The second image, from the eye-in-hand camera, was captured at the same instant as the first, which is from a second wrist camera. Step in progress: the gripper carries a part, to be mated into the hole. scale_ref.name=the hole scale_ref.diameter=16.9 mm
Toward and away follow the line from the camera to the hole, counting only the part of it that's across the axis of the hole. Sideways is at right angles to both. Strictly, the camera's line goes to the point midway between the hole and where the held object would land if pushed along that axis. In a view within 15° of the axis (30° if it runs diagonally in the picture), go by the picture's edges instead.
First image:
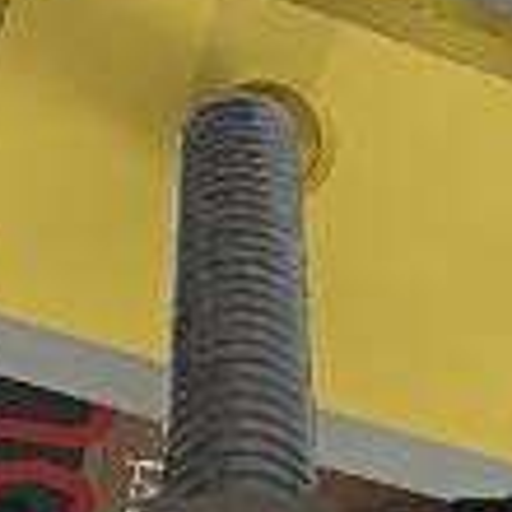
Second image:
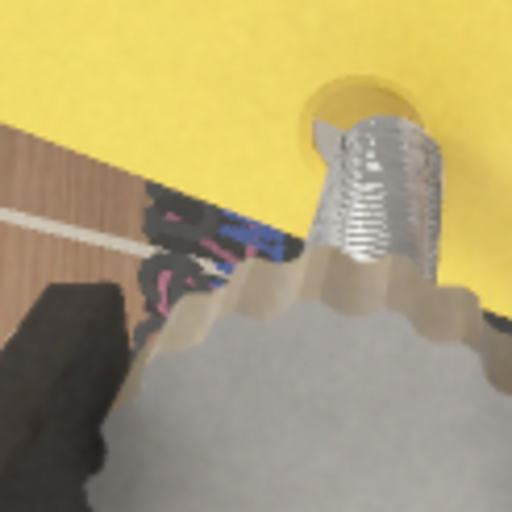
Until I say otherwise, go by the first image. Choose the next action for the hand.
Swing the part's tail end 13° right and 7° to the near side, pivoting on its tip. Shift the part 2.2 mm right and 3.1 mm to the far side. Then guide it straight in.
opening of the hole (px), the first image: (260,144)
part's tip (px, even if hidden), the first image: (239,141)
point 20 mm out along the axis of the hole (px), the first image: (286,195)
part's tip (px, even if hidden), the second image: (387,167)
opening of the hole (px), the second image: (368,142)
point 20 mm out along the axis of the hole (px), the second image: (338,211)
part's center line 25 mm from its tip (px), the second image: (378,222)
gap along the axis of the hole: 3.8 mm
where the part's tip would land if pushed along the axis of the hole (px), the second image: (392,155)
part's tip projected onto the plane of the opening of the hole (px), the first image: (235,132)
